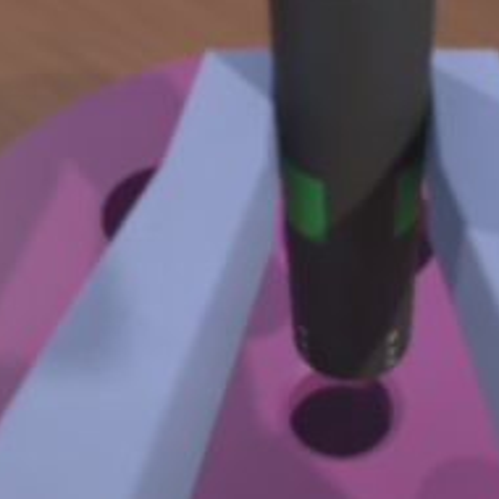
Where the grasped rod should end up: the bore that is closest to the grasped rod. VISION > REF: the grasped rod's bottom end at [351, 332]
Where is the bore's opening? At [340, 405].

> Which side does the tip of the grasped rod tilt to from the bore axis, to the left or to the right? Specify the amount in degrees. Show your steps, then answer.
Tip at [351, 332]
30 mm back along its center line: [351, 161]
If it were straight, that would be at [360, 170]
The difference has a component of 8.5 px to the left
At about 9.72 px/mm, that's 8.5 / 9.72 = 0.9 mm
Its top leans asin(0.9 / 30) = 2° that way, so its tip points to the right
Final answer: right, 2 degrees
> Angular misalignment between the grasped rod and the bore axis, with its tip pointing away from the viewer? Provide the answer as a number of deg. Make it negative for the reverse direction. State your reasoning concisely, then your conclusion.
If it were straight, the grasped rod would be seen about 33° from end-on
It's seen about 36° from end-on
Its top leans 36 - 33 = 3° away from the viewer, so its tip points toward the viewer
Final answer: -3
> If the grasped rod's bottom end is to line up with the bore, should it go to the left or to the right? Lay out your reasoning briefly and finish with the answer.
Tip at [351, 332], bore at [340, 405]
Gap along the axis ≈ 19.6 mm
Pushed straight in, it lands at [348, 405]
Its miss has a component of 7.5 px to the right
Scale that way ≈ 6.93 px/mm
Offset = 7.5 / 6.93 = 1.1 mm
Final answer: left
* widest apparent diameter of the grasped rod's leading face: 118 px
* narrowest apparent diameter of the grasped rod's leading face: 95 px
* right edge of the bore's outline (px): [394, 407]
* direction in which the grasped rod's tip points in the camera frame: [0.00, 0.73, 0.69]
